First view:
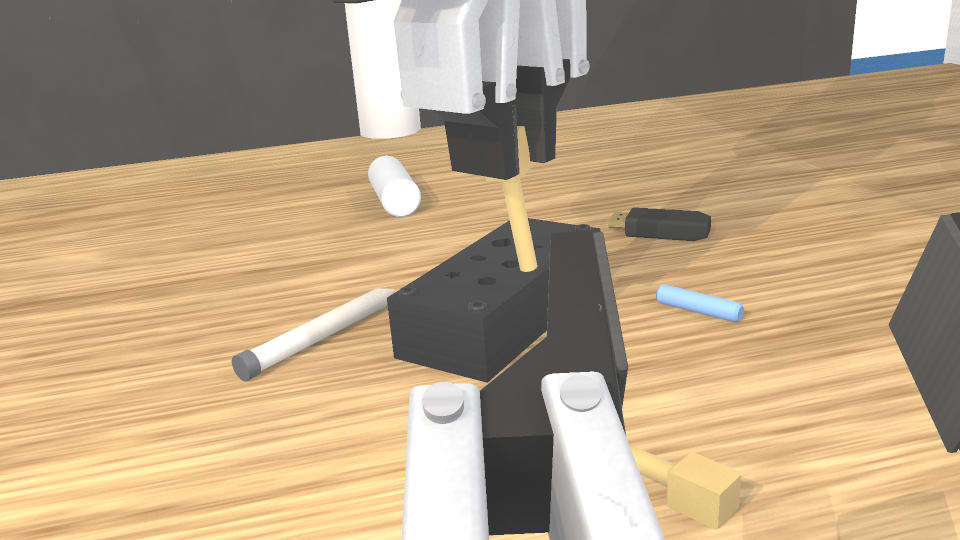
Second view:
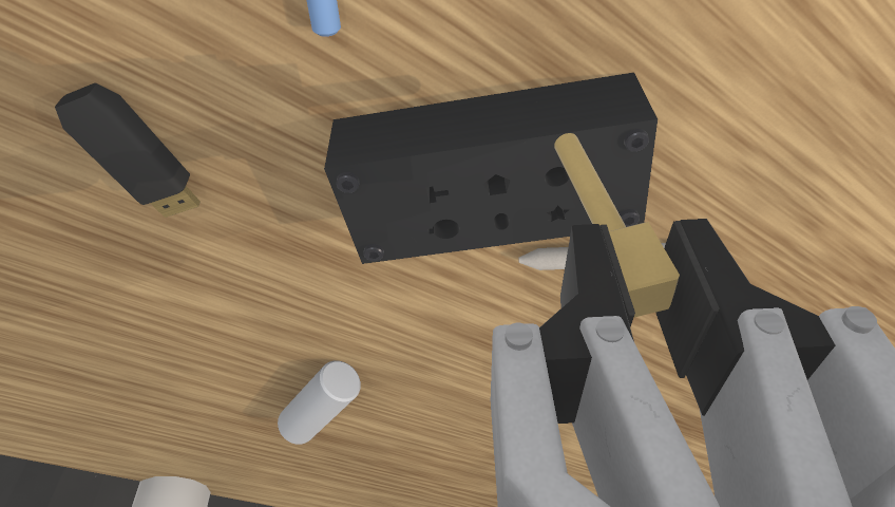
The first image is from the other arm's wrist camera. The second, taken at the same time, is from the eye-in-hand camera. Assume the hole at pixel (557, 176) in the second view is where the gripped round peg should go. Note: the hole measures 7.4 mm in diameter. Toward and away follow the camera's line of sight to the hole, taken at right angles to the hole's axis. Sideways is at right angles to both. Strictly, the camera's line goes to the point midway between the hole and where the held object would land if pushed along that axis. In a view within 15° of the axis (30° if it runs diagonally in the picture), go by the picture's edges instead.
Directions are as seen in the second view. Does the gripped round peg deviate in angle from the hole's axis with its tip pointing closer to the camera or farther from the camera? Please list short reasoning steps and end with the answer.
If it were straight, the gripped round peg would be seen about 38° from end-on
It's seen about 44° from end-on
Its tail end leans 44 - 38 = 6° farther from the camera, so its tip points closer to the camera
=> closer
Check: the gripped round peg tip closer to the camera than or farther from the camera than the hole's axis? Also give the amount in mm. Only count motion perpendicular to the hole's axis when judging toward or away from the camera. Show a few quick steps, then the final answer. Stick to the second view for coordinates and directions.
The second view: tip at (566, 143), hole at (557, 176)
The first view: tip at (528, 267), hole at (487, 281)
Let g be the gap along the axis, d the offset away from the second view's camera, and s the offset to the right in the second view
s ≈ 4.7 mm
In the second view it looks -7.9 mm out along the axis: 0.65 g + 0.76 d - 0.02 s = -7.9
In the first view it looks 15.1 mm across the axis (right is positive): -0.93 d - 0.38 s = 15.1
Solving: g = 9.2 mm, d = -18.2 mm
=> 18.2 mm closer
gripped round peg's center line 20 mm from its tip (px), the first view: (518, 217)
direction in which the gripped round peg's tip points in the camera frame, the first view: [0.21, 0.86, 0.46]
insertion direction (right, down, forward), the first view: [0.07, 0.92, 0.39]
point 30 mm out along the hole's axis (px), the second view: (576, 250)
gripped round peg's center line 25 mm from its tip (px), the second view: (600, 209)
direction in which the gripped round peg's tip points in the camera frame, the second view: [-0.19, -0.75, 0.64]
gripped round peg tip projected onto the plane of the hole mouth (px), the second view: (560, 123)
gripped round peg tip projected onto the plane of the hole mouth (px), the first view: (529, 290)
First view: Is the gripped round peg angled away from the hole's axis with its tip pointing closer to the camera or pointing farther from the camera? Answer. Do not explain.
farther
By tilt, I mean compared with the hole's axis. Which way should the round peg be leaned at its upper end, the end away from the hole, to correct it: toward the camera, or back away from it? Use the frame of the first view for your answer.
Back away from it
